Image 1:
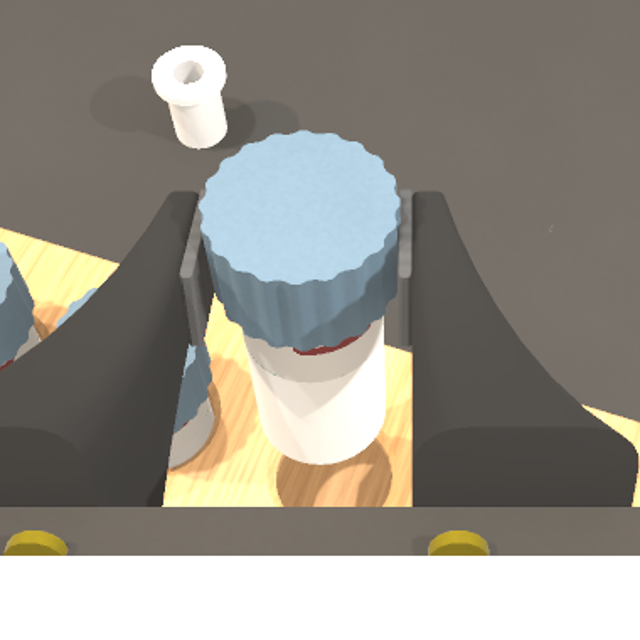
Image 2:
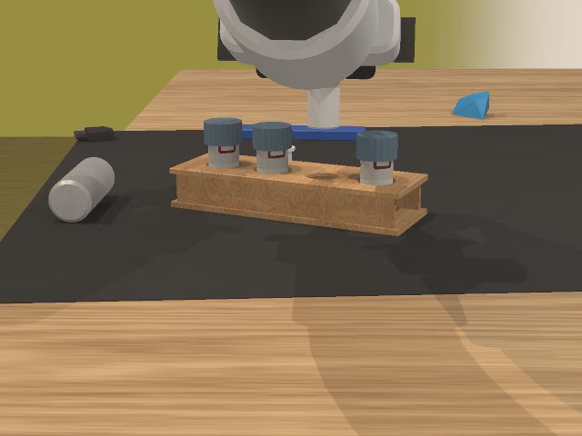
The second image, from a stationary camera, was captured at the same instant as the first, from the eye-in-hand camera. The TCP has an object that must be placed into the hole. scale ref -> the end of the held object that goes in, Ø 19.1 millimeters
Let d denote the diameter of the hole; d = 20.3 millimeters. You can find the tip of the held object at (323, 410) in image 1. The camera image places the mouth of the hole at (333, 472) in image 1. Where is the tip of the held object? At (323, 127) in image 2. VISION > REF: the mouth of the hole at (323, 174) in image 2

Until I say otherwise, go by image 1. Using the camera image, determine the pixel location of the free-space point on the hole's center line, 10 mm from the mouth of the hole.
(330, 449)
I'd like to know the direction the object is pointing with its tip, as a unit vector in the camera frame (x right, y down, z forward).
[0.00, 0.62, 0.78]
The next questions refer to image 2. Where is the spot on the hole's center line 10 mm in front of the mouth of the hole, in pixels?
(323, 158)
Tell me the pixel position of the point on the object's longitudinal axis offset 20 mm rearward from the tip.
(323, 93)
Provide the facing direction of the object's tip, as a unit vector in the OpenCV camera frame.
[0.00, 0.98, 0.21]
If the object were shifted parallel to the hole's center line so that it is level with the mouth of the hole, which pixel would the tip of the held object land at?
(323, 175)
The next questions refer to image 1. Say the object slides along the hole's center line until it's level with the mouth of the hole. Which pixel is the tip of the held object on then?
(333, 484)
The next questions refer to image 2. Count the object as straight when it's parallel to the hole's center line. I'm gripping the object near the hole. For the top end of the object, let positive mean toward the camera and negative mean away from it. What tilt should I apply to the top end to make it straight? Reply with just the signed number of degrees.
4
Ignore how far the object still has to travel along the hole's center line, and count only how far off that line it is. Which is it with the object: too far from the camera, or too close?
Too close to the camera, 2.0 mm.
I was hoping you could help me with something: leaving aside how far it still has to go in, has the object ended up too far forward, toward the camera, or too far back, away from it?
forward
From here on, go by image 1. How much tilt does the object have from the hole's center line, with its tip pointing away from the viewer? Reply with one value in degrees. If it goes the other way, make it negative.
-4
